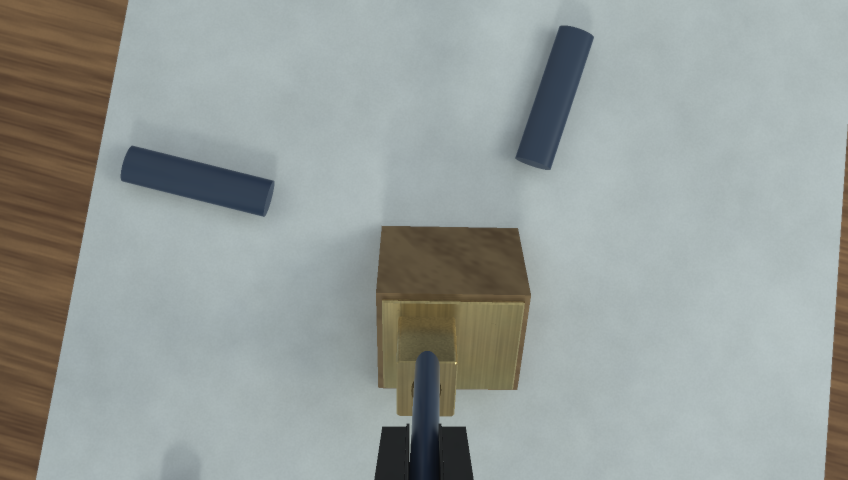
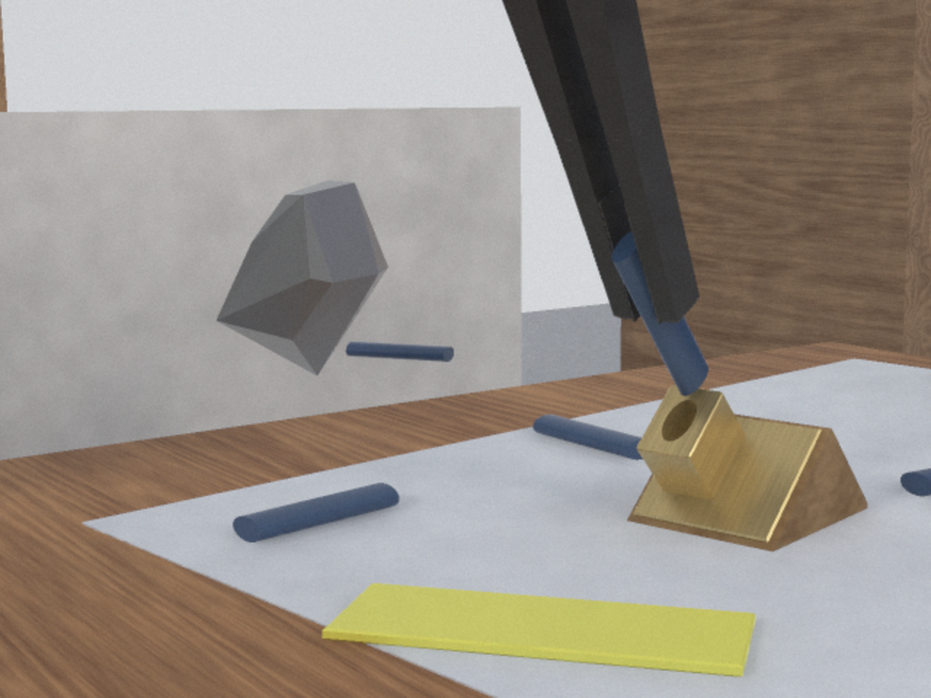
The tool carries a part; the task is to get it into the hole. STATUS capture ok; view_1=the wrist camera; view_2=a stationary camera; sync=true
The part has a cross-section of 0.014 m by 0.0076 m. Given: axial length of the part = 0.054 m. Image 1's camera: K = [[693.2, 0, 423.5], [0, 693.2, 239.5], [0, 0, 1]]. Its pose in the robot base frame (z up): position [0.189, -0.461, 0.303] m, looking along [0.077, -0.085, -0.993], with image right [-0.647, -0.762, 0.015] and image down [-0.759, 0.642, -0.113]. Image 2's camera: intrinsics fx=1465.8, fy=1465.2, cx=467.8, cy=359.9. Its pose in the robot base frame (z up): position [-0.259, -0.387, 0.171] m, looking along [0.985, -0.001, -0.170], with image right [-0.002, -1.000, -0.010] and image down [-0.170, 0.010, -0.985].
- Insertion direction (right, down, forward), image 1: [0.00, -0.58, 0.81]
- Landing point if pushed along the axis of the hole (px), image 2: [697, 386]
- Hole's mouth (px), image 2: [679, 420]
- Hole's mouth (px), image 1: [426, 390]
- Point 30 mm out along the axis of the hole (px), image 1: [426, 471]
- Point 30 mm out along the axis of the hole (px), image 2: [641, 355]
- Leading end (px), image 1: [427, 368]
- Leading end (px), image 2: [693, 379]
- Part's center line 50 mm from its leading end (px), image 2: [633, 256]
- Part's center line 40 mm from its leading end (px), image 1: [424, 475]
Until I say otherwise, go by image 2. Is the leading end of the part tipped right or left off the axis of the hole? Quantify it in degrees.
Left, 2°
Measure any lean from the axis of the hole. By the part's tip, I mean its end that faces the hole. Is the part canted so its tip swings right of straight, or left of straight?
Left
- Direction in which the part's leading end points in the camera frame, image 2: [0.43, 0.70, 0.57]
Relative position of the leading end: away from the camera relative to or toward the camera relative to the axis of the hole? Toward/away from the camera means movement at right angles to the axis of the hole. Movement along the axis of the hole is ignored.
Away
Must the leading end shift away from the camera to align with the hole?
No
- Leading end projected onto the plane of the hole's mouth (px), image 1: [427, 360]
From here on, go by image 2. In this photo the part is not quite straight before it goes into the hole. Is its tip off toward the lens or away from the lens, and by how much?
Toward the lens, 4°
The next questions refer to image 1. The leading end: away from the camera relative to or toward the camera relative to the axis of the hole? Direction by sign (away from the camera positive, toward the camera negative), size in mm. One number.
-13
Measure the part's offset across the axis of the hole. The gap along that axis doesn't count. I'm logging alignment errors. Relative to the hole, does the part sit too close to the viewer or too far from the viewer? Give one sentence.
It sits too close to the viewer.
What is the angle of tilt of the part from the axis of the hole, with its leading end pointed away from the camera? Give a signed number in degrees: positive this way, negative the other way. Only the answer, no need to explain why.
4
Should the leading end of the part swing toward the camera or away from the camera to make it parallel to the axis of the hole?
Toward
